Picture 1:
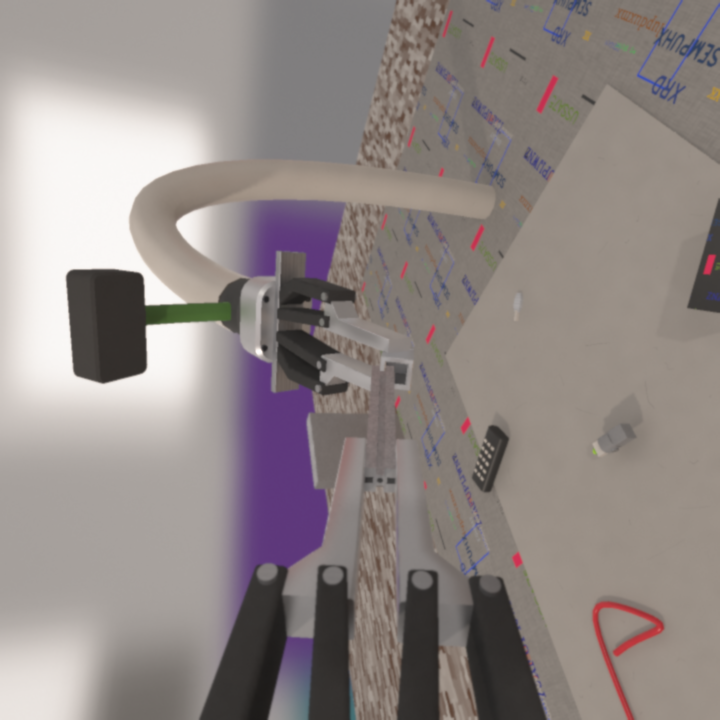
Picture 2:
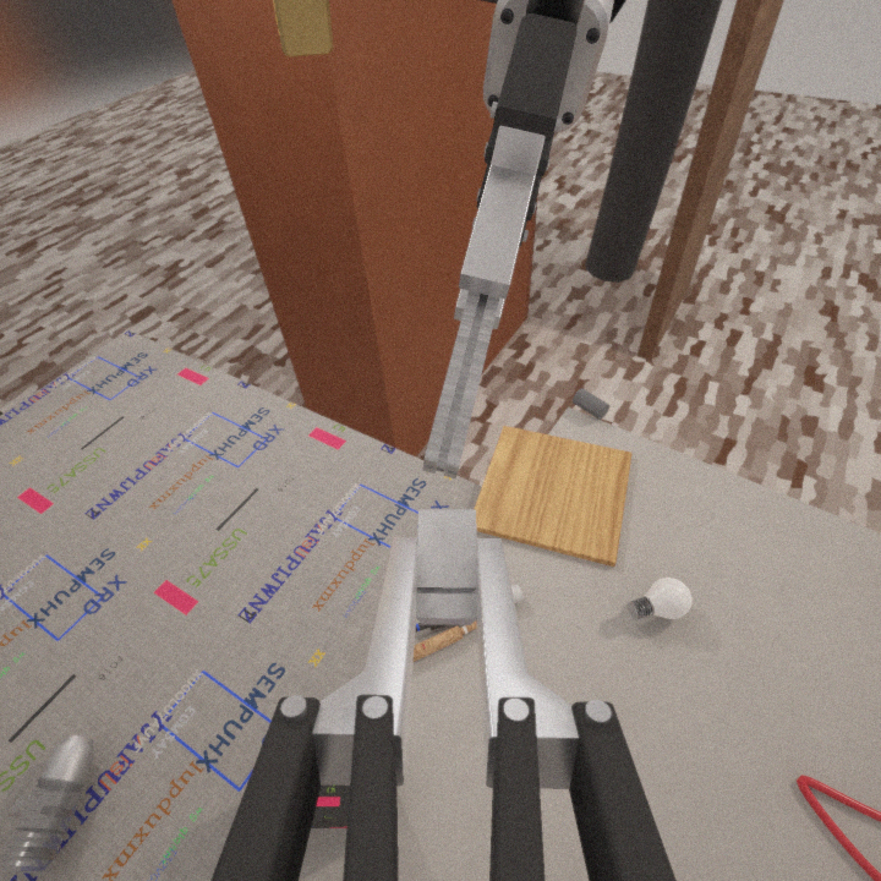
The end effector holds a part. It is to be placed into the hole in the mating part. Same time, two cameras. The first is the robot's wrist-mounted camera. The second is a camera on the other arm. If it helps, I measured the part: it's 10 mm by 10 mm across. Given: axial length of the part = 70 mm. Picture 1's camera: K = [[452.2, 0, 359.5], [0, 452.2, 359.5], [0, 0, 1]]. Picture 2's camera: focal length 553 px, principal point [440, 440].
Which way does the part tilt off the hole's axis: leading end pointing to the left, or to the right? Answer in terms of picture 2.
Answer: Left
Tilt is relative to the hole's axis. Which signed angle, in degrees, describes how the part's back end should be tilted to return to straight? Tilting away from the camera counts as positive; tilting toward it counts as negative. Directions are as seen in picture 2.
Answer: -4°
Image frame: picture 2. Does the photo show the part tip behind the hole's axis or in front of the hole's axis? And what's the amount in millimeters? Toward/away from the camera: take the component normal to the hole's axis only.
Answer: 5.7 mm in front
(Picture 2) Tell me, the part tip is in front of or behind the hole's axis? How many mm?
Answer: 5.7 mm in front
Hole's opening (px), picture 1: [395, 373]
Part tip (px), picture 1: [382, 375]
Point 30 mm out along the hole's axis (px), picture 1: [392, 393]
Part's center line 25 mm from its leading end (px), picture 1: [382, 404]
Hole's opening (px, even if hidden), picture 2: [447, 514]
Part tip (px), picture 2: [440, 469]
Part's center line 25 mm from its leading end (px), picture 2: [459, 393]
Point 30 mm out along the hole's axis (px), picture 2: [448, 416]
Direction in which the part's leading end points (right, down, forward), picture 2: [-0.23, 0.90, -0.37]
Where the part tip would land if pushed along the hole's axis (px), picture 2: [439, 510]
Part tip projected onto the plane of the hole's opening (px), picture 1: [384, 368]
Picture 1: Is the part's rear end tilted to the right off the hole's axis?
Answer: Yes
